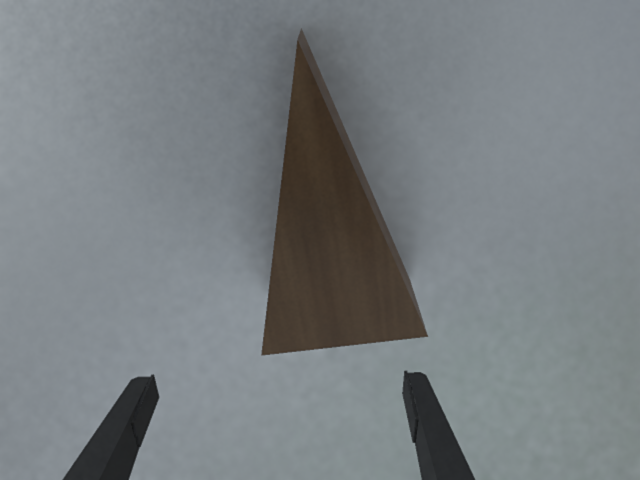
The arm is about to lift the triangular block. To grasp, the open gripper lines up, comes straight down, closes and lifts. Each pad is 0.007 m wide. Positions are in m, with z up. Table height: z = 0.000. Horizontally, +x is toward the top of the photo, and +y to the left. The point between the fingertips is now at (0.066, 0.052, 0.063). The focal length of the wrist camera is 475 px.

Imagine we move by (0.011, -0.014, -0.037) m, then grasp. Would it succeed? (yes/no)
yes

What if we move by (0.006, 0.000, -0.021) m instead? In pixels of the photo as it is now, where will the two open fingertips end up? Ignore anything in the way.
(176, 311) and (392, 308)

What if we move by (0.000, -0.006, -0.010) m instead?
(194, 355) and (421, 351)

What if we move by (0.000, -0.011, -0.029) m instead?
(224, 309) and (424, 306)

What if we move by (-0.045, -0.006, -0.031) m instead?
(223, 415) and (395, 413)

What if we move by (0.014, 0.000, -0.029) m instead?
(180, 270) and (390, 267)

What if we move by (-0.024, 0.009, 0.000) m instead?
(135, 453) and (359, 449)

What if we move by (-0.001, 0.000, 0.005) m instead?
(151, 405) and (406, 401)
